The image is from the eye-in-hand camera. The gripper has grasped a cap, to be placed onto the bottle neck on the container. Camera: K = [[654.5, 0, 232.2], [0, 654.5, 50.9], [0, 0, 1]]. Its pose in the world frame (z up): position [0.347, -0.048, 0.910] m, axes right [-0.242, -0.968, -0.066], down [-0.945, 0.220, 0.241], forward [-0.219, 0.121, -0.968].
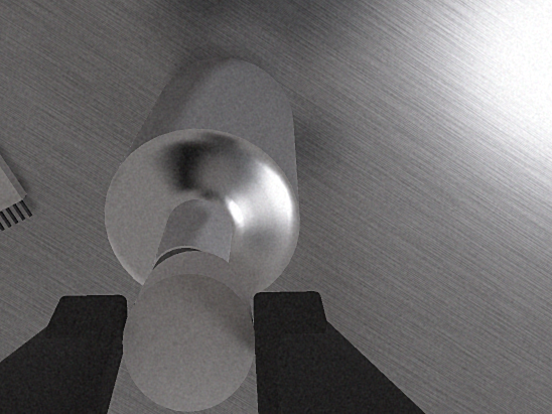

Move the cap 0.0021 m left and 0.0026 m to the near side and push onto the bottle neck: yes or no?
No. Swing the cap's tail end 21° to the far side, pivoting on its leading end. Then make that move, and guide it straight on.

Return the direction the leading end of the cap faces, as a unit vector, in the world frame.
[-0.32, 0.16, -0.94]

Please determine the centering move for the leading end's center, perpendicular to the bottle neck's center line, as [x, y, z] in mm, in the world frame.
[3.2, 0.8, 0.0]

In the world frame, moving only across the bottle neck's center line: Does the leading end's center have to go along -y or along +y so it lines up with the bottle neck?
+y
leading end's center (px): (194, 308)
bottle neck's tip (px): (187, 280)
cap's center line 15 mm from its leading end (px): (189, 337)
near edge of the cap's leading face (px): (206, 251)
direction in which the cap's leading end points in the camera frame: [-0.01, 0.11, 0.99]
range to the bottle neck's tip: 11.9 cm
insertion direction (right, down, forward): [0.07, -0.24, 0.97]
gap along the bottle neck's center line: 0.0033 m
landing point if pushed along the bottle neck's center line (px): (196, 296)
